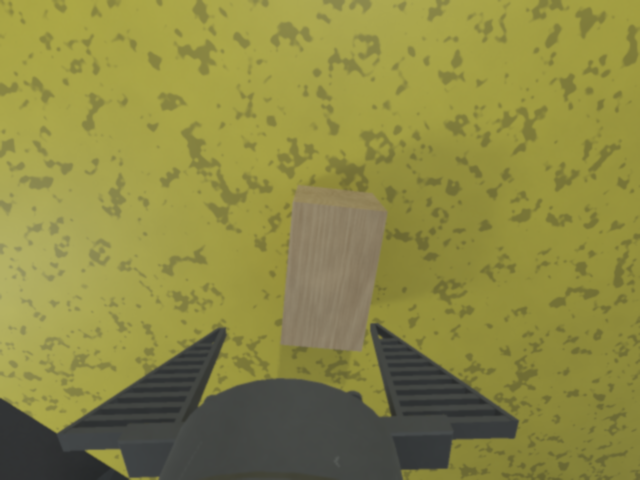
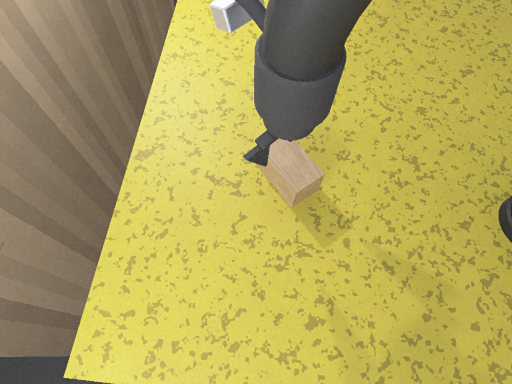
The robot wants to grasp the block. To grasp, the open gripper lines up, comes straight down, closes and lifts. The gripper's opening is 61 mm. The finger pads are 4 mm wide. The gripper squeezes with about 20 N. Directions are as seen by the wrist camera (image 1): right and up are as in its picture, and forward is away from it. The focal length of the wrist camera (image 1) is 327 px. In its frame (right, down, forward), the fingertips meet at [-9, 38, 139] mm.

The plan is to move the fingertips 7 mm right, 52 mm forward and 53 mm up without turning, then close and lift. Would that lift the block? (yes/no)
no

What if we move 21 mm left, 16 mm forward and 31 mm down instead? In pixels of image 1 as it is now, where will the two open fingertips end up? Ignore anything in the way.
[191, 388] and [320, 384]

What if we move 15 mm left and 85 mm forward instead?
[239, 296] and [328, 294]

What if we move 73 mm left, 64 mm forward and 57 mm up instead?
[138, 211] and [237, 208]

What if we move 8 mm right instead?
[246, 331] and [390, 327]

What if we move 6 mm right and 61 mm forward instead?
[265, 303] and [365, 300]

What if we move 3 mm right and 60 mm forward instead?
[260, 303] and [360, 300]

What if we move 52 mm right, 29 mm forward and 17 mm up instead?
[343, 283] and [462, 280]

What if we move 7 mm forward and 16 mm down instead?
[230, 363] and [367, 360]
